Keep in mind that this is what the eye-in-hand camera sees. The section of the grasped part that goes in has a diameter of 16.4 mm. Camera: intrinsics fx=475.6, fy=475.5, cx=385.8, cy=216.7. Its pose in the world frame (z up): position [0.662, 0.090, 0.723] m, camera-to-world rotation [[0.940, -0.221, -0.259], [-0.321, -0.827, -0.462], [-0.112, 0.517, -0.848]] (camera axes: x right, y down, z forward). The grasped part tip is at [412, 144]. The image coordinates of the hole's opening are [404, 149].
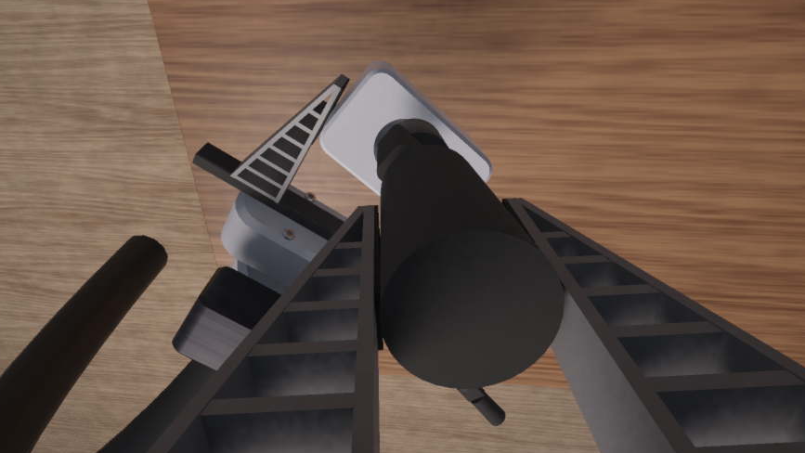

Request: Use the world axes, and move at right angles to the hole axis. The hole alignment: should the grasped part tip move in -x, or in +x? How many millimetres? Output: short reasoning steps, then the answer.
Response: Move right ≈ -1.8 mm, along [0.94, -0.32, -0.13]
Move down in the image ≈ 3.6 mm, along [-0.30, -0.94, 0.15]
x: -1.8 × 0.94 + 3.6 × -0.3 = -2.8 mm
Answer: -x, 2.8 mm
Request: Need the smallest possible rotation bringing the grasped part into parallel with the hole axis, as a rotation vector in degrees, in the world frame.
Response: [1, -1, 0]
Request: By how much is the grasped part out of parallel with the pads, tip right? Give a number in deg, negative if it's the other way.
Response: 0
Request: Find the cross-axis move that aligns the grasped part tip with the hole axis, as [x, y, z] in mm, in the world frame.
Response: [-2.8, -2.8, 0.8]
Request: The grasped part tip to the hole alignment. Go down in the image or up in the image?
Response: Down
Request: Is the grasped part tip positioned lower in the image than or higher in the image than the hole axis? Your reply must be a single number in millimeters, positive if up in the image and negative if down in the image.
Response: +3.6
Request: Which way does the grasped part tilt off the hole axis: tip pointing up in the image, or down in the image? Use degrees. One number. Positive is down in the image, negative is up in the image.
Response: +1
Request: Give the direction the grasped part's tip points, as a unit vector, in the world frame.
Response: [-0.19, -0.12, -0.98]
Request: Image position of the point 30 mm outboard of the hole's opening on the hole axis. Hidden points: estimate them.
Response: [410, 179]
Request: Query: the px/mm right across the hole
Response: 3.3
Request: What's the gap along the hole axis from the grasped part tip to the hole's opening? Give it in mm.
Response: Unclear when looking along the axis: probably 2 to 18 mm. A look from the side would help.
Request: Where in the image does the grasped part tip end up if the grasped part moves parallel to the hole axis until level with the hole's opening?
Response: [410, 137]
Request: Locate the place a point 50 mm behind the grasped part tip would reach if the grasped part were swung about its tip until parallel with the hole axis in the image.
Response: [431, 209]
